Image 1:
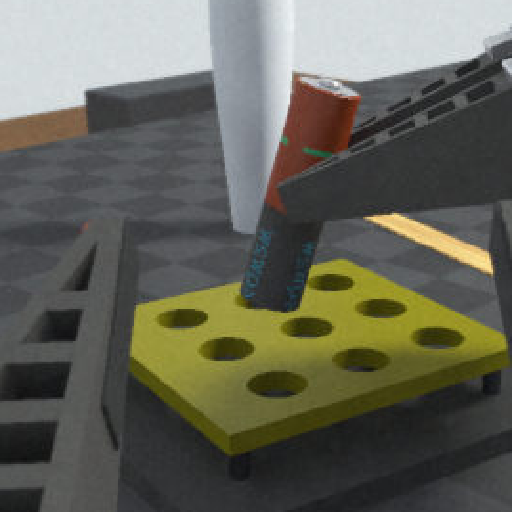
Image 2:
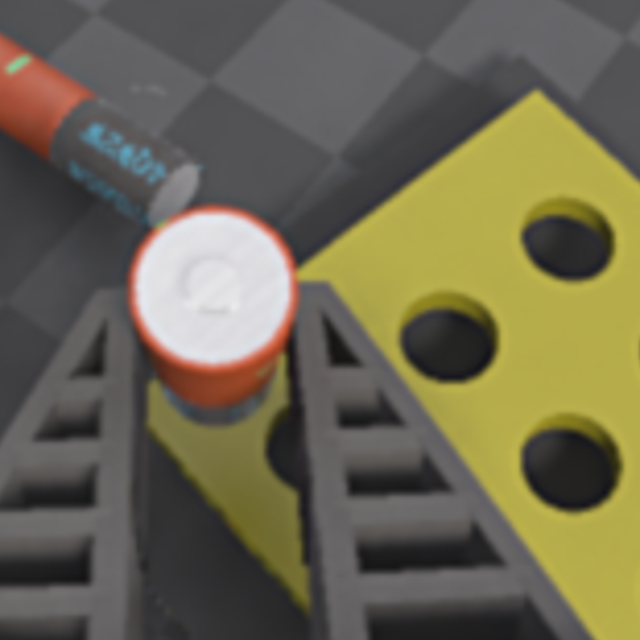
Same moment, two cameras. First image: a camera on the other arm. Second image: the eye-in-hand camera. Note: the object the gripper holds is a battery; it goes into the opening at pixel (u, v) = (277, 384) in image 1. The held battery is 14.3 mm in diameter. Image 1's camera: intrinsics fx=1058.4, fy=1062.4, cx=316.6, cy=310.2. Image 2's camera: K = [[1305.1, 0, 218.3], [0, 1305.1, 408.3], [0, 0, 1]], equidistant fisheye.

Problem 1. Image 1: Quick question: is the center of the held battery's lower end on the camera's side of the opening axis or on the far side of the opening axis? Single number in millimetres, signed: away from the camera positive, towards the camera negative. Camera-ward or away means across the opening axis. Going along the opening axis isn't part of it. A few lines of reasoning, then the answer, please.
Image 1: tip at (269, 299), opening at (277, 384)
Image 2: tip at (216, 369), opening at (317, 444)
Let g be the gap along the axis, d the offset away from image 1's camera, and s the offset to the right in image 1
s ≈ -1.6 mm
In image 1 it looks 19.2 mm out along the axis: 0.9 g + 0.44 d = 19.2
In image 2 it looks -12.8 mm across the axis (right is positive): 0.98 d + 0.22 s = -12.8
Solving: g = 27.5 mm, d = -12.7 mm
Final answer: -12.7

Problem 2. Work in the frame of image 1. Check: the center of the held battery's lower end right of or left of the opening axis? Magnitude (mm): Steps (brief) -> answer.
Tip at (269, 299), opening at (277, 384)
Gap along the axis ≈ 27.6 mm
Pushed straight in, it lands at (271, 407)
Its miss has a component of 6.6 px left
Scale that way ≈ 4.1 px/mm
Offset = 6.6 / 4.1 = 1.6 mm
Final answer: Left, 1.6 mm

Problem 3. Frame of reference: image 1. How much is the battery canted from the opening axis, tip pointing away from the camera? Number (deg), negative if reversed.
0

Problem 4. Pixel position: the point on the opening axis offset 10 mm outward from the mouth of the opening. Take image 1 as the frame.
(276, 347)

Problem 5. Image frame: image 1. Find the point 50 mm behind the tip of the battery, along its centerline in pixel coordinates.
(329, 86)

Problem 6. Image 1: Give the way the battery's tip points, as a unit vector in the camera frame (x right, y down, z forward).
[-0.27, 0.90, 0.34]

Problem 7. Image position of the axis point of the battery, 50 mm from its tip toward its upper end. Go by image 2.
(213, 287)

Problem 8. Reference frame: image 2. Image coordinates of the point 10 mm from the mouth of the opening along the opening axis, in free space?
(318, 418)

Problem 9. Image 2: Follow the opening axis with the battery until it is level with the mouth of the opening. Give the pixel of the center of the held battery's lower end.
(226, 447)
